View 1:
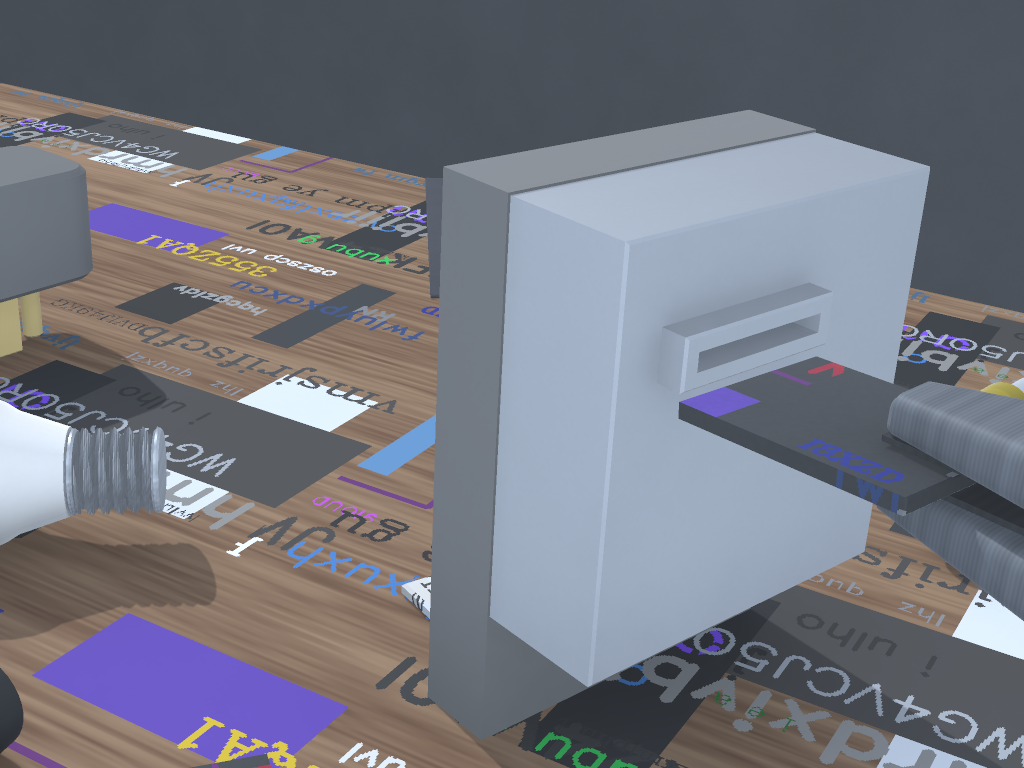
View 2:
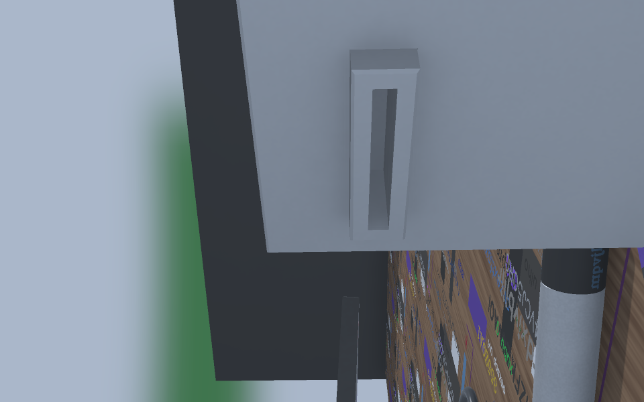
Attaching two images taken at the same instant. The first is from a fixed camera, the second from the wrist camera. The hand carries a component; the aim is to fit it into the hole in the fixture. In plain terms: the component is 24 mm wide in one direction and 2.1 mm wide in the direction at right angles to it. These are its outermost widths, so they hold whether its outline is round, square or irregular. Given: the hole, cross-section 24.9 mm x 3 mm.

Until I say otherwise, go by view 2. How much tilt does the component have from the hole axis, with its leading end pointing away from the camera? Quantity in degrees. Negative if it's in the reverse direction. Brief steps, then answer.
If it were straight, the component would be seen about 57° from end-on
It's seen about 58° from end-on
Its tail end leans 58 - 57 = 1° away from the camera, so its leading end points toward the camera
Final answer: -1

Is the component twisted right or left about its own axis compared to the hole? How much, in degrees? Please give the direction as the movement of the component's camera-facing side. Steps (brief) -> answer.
Across its leading end, its midline runs from [342, 347] to [358, 347]
Matched to the hole, that would run from [342, 347] to [358, 347]
So it's rolled about 0°
Final answer: 0 deg

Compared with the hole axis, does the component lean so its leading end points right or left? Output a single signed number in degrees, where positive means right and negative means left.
4

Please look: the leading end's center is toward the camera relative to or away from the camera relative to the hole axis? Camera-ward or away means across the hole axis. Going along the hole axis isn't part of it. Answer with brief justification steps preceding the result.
View 2: leading end at [350, 347], hole at [381, 166]
View 1: leading end at [748, 385], hole at [761, 342]
Let g be the gap along the axis, d the offset away from view 2's camera, and s the offset to the right in view 2
s ≈ -5.4 mm
In view 2 it looks 24.4 mm out along the axis: 0.68 g + 0.74 d + 0.03 s = 24.4
In view 1 it looks 0.8 mm out along the axis: 0.82 g - 0.5 d + 0.29 s = 0.8
Solving: g = 14.8 mm, d = 19.6 mm
Final answer: Away
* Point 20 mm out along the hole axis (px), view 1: [880, 393]
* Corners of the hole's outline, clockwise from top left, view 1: [699, 352], [820, 312], [818, 332], [697, 373]
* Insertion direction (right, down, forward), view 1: [-0.64, -0.35, 0.68]
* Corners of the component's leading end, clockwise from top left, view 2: [342, 295], [359, 296], [357, 391], [343, 390]
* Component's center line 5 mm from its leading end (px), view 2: [349, 380]
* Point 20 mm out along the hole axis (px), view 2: [391, 286]
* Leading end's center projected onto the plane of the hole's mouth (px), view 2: [348, 263]
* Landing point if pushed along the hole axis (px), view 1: [660, 344]

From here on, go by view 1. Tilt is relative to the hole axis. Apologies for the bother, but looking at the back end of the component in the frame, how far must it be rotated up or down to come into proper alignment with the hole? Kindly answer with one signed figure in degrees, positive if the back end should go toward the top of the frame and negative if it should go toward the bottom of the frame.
-3°

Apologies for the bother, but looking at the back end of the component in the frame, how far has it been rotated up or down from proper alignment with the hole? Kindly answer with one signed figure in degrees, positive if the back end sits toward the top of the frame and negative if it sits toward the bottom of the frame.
+3°
